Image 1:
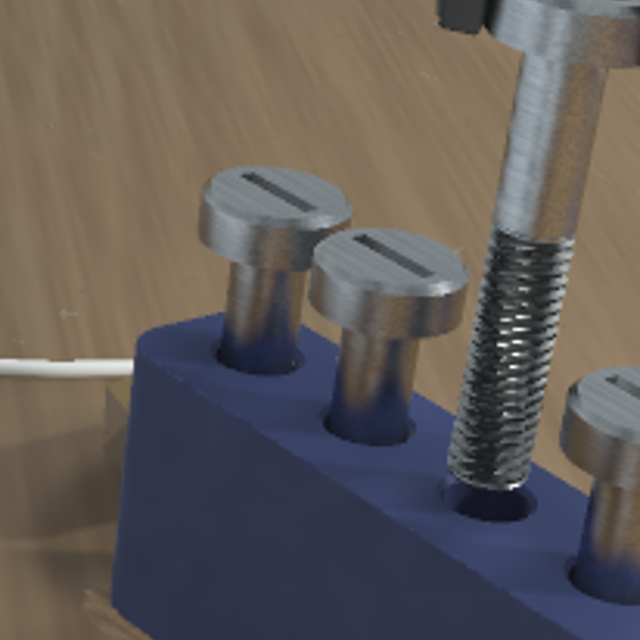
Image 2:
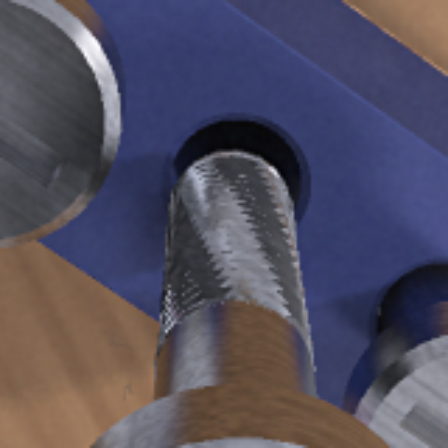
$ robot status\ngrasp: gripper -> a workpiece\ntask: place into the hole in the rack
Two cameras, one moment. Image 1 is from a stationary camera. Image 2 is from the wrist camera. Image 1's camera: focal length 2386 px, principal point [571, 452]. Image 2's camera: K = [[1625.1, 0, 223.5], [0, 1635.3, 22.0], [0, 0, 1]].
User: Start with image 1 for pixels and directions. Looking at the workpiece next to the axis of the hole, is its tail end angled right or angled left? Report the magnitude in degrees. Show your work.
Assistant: Leading end at [486, 473]
50 mm back along its center line: [533, 227]
If it were straight, that would be at [530, 229]
The difference has a component of 2.8 px right
At about 5.54 px/mm, that's 2.8 / 5.54 = 0.5 mm
Its tail end leans asin(0.5 / 50) = 1° that way, so its leading end points left
Answer: 1 degree right

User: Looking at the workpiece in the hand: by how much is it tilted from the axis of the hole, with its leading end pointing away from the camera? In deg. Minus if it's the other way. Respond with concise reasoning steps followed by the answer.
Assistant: Leading end at [486, 473]
50 mm back along its center line: [533, 227]
If it were straight, that would be at [530, 229]
The difference has a component of 2.3 px away from the camera
At about 2.0 px/mm, that's 2.3 / 2.0 = 1.2 mm
Its tail end leans asin(1.2 / 50) = 1° that way, so its leading end points towards the camera
Answer: -1
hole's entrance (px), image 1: [486, 496]
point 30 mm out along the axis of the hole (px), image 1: [512, 354]
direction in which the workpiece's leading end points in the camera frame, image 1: [-0.18, 0.89, 0.42]
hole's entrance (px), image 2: [235, 185]
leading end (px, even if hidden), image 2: [230, 207]
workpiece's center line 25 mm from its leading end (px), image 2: [232, 279]
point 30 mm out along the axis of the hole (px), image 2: [236, 274]
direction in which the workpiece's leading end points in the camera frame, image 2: [0.00, -0.21, 0.98]
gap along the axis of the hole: 5.3 mm
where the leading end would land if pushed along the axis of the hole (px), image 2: [230, 193]
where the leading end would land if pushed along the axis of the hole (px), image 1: [482, 498]

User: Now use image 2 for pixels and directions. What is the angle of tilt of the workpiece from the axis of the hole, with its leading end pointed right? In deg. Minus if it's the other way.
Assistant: 0
